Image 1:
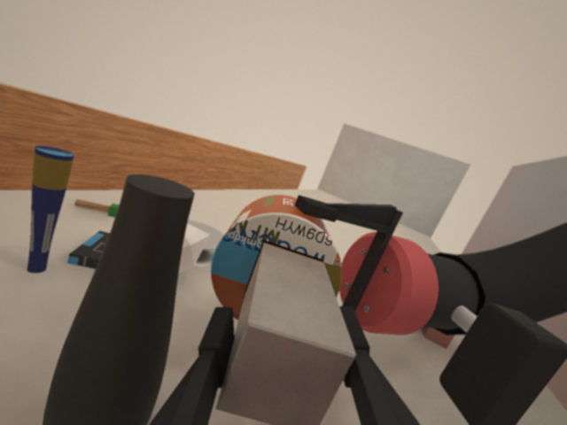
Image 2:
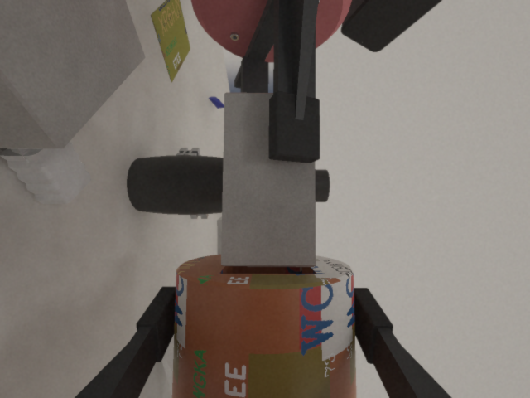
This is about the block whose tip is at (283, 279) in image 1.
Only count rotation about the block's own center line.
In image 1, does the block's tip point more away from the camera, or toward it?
away
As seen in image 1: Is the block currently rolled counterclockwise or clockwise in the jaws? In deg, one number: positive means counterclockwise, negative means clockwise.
-19.8
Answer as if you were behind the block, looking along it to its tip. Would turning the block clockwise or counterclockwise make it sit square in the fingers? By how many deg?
counterclockwise, 19.8°
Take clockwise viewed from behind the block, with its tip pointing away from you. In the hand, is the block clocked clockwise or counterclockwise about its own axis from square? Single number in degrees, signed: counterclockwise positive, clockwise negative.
-19.8
